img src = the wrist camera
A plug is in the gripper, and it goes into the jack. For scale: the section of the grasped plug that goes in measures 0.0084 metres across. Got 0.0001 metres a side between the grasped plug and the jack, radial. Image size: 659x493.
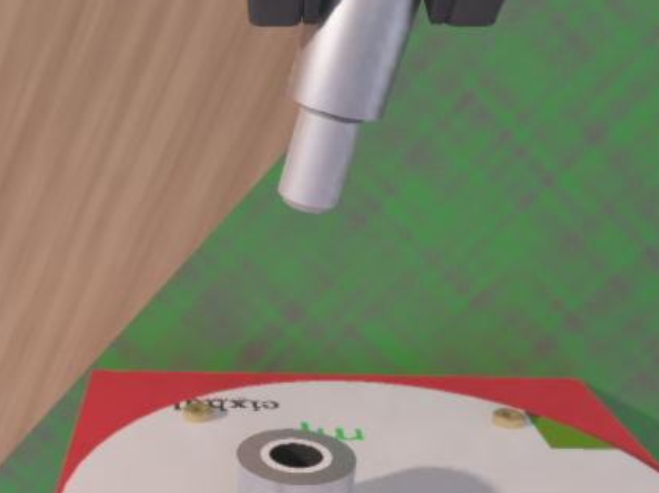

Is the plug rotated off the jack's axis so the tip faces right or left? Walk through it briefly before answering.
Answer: Tip at (304, 204)
20 mm back along its center line: (348, 56)
If it were straight, that would be at (315, 49)
The difference has a component of 33.9 px right
At about 7.9 px/mm, that's 33.9 / 7.9 = 4.3 mm
Its tail end leans asin(4.3 / 20) = 12° that way, so its tip points left
Answer: left

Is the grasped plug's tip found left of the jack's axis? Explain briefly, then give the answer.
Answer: Tip at (304, 204), jack at (296, 455)
Gap along the axis ≈ 39.8 mm
Pushed straight in, it lands at (287, 456)
Its miss has a component of 8.1 px left
Scale that way ≈ 6.38 px/mm
Offset = 8.1 / 6.38 = 1.3 mm
Answer: yes

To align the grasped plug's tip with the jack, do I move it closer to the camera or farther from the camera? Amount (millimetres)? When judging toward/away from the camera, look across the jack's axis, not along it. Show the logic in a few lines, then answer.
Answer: Tip at (304, 204), jack at (296, 455)
Gap along the axis ≈ 39.8 mm
Pushed straight in, it lands at (287, 456)
Its miss has a component of 1.7 px closer to the camera
Scale that way ≈ 2.98 px/mm
Offset = 1.7 / 2.98 = 0.6 mm
Answer: farther, 0.6 mm

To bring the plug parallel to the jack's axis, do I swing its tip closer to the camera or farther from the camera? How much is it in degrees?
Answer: closer, 6°
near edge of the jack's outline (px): (295, 468)
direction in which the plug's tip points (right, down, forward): [-0.20, 0.82, 0.53]
